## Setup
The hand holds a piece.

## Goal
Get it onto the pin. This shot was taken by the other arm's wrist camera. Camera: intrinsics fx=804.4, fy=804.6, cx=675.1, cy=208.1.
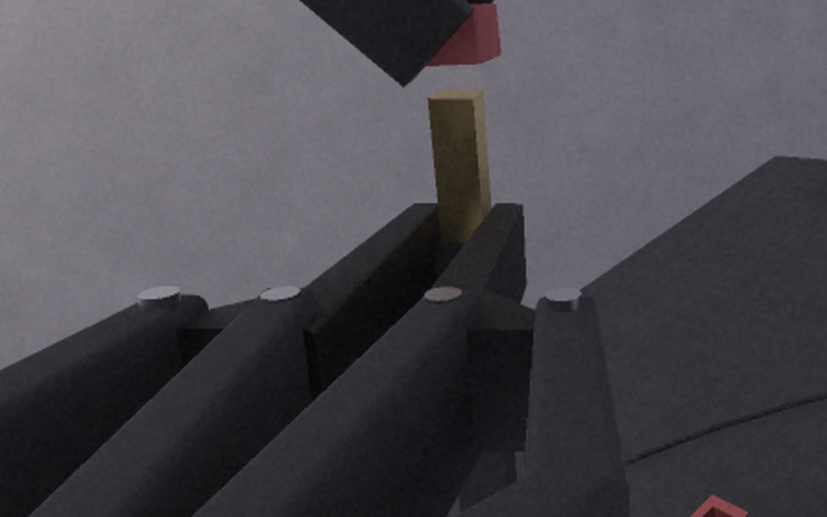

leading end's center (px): (448, 61)
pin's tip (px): (456, 93)
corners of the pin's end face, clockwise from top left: (427, 98), (439, 89), (483, 89), (473, 98)
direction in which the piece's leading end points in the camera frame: [0.05, 0.96, 0.28]
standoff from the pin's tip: 5.5 mm
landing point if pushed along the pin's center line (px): (450, 91)
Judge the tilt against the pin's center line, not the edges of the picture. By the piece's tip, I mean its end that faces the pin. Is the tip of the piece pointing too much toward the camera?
Yes
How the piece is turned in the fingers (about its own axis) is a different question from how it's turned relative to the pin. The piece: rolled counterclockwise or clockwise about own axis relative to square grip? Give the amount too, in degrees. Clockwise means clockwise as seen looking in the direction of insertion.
0°
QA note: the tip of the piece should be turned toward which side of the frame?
Left
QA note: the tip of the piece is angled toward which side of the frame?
Right
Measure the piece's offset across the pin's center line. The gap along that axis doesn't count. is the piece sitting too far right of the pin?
no
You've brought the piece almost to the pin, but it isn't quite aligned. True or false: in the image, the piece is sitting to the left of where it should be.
True
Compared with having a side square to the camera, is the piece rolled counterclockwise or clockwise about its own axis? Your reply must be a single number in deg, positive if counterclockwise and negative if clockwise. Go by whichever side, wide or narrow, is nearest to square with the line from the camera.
-16
